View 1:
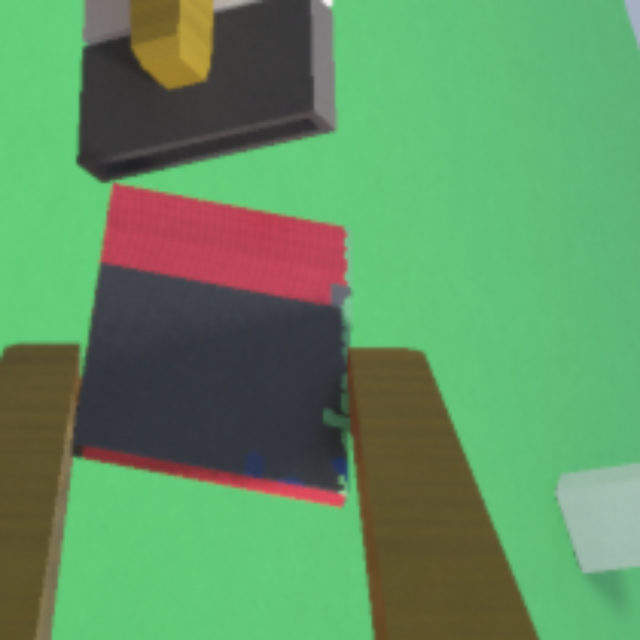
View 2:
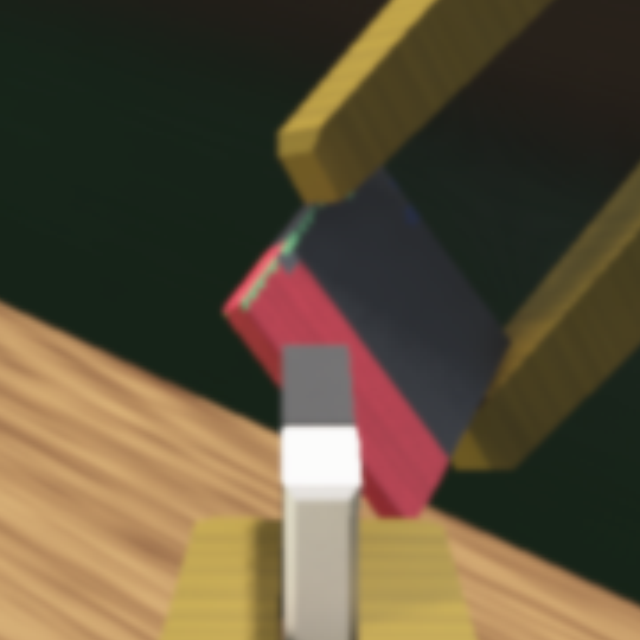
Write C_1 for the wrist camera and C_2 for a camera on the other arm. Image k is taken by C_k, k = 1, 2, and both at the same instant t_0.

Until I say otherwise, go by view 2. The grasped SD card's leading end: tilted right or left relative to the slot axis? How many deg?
Left, 21°
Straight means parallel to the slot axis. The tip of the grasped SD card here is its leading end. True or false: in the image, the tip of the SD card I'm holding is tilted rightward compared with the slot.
False
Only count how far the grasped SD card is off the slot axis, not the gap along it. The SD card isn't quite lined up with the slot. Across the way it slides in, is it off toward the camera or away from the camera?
toward
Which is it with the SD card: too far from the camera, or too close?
Too close to the camera, 3 mm.
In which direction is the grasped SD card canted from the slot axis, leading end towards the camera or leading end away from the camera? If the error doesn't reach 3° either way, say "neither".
Away
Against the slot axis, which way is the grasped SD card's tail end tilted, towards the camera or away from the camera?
Towards
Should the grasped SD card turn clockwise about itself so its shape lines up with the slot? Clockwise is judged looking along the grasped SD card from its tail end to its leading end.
No
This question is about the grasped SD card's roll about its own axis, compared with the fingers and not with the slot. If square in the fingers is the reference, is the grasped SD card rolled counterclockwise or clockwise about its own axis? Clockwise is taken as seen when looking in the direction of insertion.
Clockwise
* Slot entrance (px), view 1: (204, 148)
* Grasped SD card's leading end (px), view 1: (231, 211)
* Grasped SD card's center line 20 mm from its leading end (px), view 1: (217, 367)
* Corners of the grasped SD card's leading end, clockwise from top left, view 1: (113, 181), (352, 226), (348, 241), (109, 196)
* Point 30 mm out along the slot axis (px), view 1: (201, 441)
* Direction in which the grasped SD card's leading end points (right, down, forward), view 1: [0.09, -0.56, 0.82]
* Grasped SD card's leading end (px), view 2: (317, 421)
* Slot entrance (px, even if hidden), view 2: (314, 502)
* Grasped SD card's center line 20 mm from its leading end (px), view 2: (391, 306)
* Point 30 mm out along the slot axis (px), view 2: (308, 346)
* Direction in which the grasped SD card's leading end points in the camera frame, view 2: [-0.36, 0.34, -0.87]
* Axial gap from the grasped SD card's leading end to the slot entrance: 8 mm
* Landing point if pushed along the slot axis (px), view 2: (319, 464)
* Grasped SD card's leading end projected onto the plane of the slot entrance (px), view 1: (231, 140)
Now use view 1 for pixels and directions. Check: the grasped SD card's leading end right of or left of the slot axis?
Right
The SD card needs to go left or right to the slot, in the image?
Left
